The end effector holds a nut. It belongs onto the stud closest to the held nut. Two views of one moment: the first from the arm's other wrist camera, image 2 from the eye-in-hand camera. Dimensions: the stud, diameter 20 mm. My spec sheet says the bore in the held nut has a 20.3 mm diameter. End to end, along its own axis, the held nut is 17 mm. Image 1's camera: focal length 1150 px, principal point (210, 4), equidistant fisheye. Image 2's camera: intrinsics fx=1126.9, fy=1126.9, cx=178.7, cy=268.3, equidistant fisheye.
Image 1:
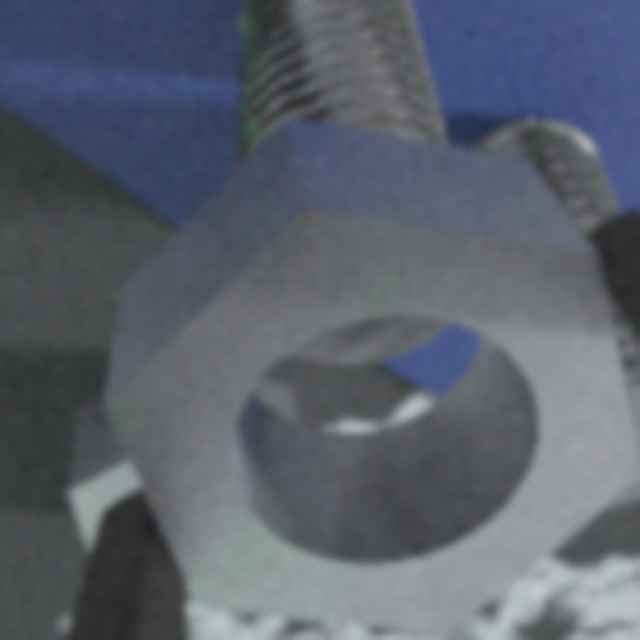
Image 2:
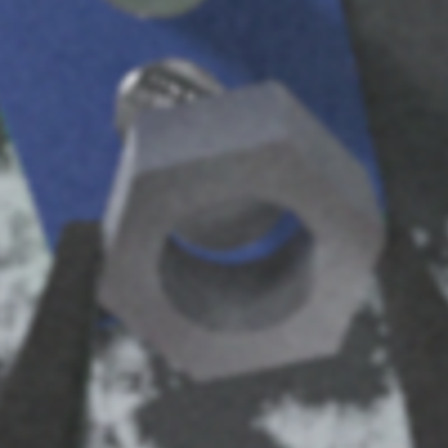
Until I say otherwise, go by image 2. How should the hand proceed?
Swing the nut's tail end 9.9 degrees right and 11.5 degrees toward the top of the picture, pivoting on its leading end. Then slide it straight on.
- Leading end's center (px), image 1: (358, 325)
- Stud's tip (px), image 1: (355, 287)
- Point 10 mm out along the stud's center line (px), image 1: (363, 376)
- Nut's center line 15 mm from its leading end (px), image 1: (384, 432)
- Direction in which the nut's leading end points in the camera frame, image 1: [0.00, -0.22, 0.97]
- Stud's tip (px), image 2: (225, 189)
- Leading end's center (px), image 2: (233, 199)
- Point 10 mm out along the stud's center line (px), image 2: (242, 212)
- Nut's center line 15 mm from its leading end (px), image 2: (238, 259)
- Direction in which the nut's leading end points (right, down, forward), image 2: [-0.01, -0.55, 0.83]
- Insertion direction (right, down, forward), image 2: [-0.18, -0.37, 0.91]
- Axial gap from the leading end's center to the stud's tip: 4.4 mm
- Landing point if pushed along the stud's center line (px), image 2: (226, 189)
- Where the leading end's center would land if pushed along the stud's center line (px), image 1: (354, 287)
